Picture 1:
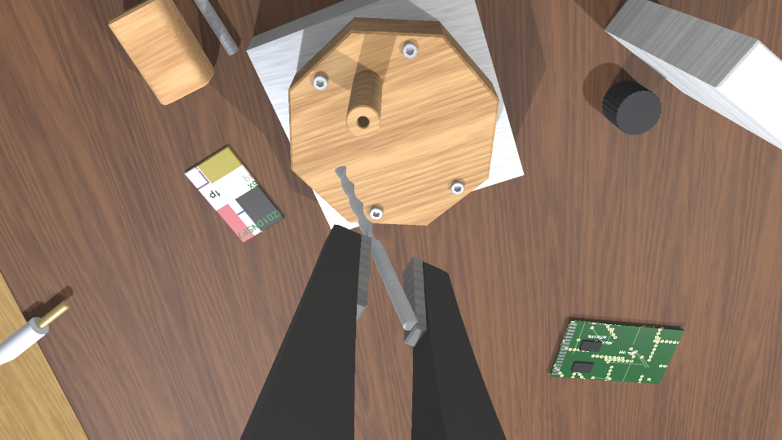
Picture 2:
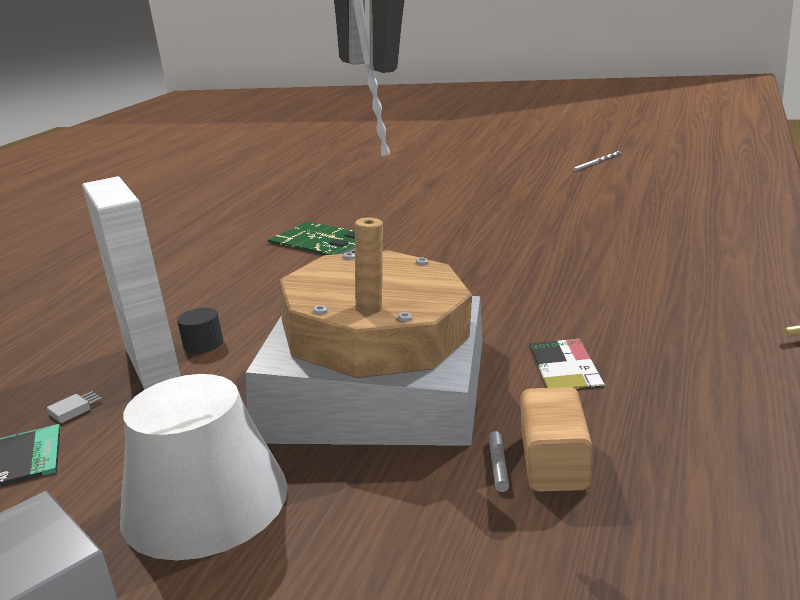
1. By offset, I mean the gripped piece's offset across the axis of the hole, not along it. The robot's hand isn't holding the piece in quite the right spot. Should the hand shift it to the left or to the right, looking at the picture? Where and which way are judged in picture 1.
It should shift it to the right.
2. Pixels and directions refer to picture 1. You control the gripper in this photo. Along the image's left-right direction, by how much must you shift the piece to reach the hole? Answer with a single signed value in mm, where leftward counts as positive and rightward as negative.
-4.0 mm
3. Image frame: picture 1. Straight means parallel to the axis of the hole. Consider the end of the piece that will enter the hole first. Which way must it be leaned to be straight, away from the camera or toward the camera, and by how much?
Away from the camera, 7°
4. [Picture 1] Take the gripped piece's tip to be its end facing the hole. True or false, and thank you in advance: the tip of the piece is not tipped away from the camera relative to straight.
True
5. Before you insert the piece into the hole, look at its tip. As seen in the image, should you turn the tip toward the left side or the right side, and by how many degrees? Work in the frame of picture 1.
The right side, 20 degrees
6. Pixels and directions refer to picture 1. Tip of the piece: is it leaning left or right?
Left.
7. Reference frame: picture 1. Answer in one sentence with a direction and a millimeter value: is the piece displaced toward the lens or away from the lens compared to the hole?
It is displaced 4.0 mm away from the lens.
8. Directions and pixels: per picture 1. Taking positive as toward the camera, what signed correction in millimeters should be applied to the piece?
+4.0 mm
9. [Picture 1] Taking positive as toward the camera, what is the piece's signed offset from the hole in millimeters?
-4.0 mm
